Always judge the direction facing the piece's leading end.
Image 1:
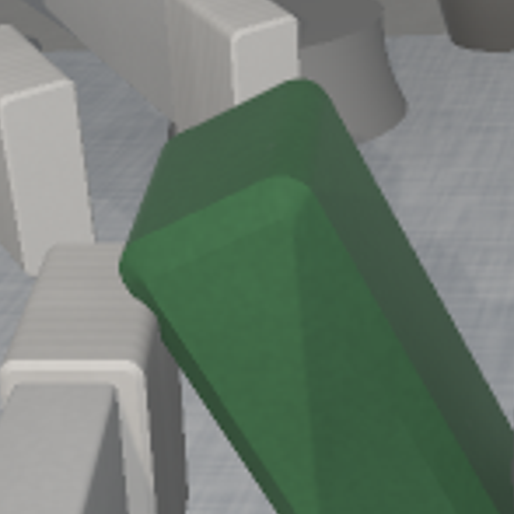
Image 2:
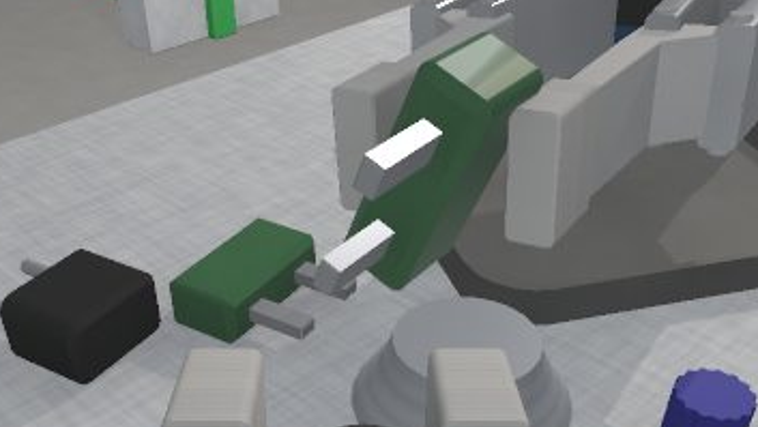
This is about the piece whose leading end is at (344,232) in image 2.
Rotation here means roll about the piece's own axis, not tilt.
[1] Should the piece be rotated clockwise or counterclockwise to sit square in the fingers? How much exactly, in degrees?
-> counterclockwise, 28 deg
